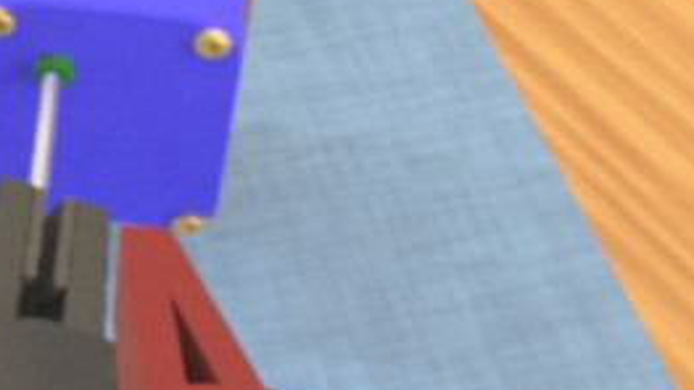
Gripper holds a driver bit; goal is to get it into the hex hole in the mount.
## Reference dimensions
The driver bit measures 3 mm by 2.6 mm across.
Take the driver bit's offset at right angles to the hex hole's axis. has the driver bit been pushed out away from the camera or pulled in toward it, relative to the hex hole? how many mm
pulled in toward the camera, 2.3 mm
